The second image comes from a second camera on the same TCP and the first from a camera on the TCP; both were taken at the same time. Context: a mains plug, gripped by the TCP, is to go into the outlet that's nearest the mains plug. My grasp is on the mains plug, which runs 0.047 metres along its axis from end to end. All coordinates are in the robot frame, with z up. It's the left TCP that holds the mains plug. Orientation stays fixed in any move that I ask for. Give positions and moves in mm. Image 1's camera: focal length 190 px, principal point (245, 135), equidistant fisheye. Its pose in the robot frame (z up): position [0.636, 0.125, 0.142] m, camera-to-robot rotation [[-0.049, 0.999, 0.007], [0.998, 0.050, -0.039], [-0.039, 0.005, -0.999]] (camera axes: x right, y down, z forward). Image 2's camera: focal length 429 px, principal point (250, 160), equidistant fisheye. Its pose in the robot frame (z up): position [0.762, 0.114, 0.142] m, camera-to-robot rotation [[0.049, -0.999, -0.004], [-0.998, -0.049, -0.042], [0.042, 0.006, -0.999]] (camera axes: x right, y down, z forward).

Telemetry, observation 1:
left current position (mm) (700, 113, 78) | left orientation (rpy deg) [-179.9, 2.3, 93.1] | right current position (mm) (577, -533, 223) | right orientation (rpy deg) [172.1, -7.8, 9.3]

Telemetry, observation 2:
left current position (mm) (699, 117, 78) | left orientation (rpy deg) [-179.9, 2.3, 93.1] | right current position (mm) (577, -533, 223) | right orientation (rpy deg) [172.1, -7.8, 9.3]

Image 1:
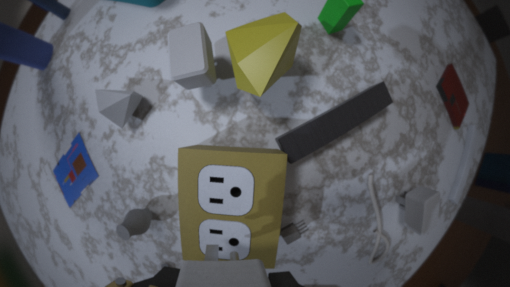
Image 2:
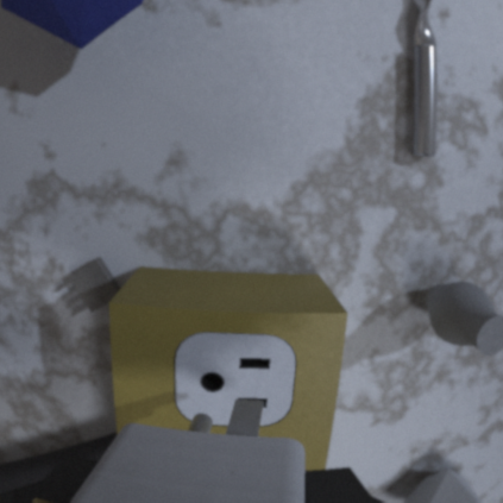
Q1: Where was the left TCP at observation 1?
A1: (700, 113, 78)
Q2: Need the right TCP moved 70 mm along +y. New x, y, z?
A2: (577, -463, 223)
